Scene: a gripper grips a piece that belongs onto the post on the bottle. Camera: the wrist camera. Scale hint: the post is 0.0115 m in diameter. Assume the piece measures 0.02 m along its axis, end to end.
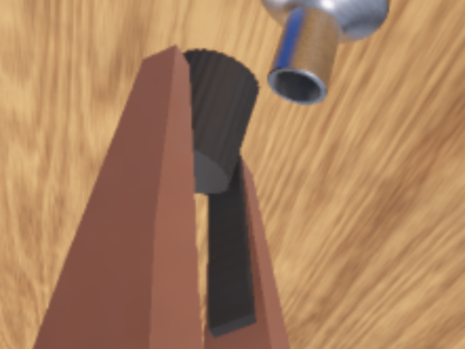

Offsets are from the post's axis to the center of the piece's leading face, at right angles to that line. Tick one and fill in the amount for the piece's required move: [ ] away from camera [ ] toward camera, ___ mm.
Toward camera, 3 mm
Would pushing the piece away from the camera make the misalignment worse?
Yes
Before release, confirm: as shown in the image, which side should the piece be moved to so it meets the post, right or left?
Right
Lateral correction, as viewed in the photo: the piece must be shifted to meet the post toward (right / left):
Right
